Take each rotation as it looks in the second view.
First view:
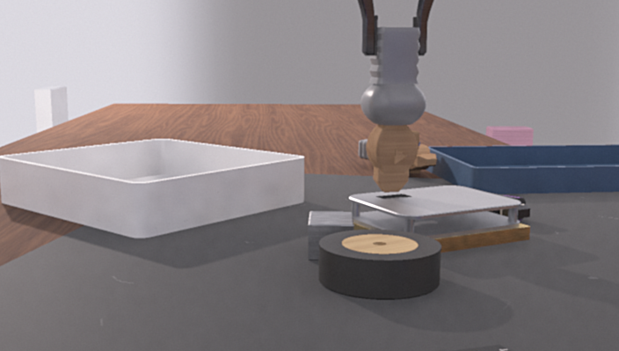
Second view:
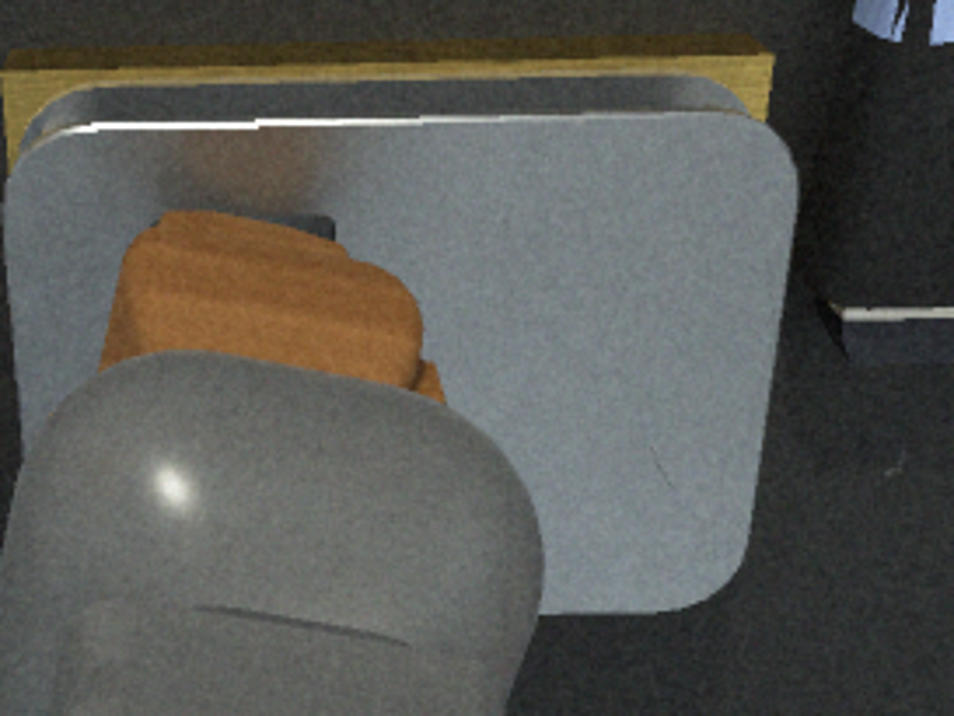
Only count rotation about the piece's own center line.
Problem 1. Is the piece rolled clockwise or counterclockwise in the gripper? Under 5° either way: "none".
Clockwise
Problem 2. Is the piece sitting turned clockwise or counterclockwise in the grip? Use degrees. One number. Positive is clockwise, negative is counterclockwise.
12
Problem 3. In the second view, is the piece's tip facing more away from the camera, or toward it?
Away
